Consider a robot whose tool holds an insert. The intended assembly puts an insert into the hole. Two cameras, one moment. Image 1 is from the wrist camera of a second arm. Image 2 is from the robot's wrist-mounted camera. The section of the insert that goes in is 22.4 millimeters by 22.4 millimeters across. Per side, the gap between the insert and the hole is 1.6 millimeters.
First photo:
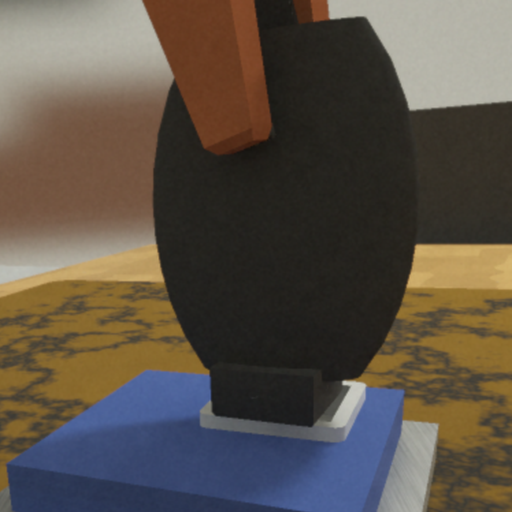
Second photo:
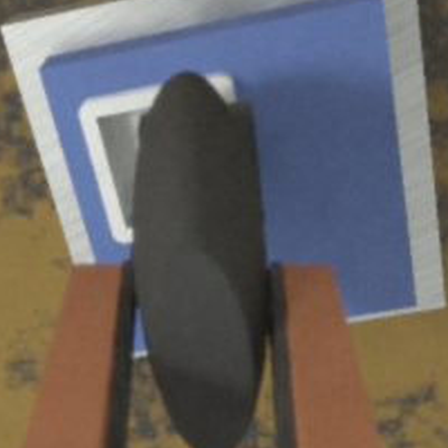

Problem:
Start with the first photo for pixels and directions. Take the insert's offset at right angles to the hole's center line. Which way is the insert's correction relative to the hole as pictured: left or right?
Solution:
Right
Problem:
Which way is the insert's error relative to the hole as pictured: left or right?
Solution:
Left
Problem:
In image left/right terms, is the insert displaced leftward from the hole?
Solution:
Yes
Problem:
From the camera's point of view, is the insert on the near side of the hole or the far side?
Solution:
The near side.
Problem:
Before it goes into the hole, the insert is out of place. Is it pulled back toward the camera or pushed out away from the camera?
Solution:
Pulled back
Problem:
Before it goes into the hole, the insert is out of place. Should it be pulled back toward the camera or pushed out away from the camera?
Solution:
Pushed out
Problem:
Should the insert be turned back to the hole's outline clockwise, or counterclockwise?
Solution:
counterclockwise
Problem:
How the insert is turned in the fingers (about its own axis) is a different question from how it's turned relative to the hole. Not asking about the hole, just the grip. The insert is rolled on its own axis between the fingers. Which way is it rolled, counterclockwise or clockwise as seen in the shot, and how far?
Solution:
Counterclockwise, 7°
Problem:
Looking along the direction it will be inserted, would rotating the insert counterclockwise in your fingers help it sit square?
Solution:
No
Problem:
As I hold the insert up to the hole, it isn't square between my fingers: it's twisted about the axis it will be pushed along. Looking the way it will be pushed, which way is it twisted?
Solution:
Counterclockwise
